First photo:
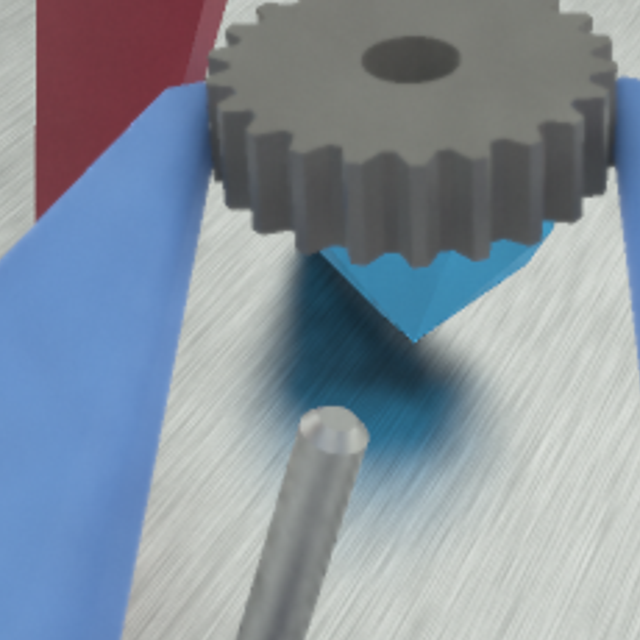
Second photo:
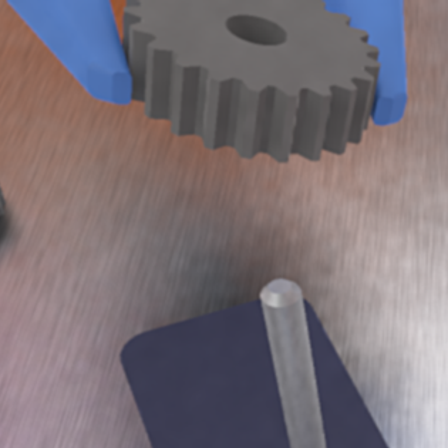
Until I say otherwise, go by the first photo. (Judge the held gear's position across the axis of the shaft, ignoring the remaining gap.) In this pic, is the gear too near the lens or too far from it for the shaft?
Too near
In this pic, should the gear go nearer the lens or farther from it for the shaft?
Farther
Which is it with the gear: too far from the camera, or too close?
Too close to the camera, 2.5 mm.
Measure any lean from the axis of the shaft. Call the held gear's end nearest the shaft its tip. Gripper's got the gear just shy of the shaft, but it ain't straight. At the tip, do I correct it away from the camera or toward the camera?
Toward
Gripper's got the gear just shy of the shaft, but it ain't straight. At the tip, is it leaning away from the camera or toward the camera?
Away
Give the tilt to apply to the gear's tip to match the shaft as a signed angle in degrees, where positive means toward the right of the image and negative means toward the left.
-16°
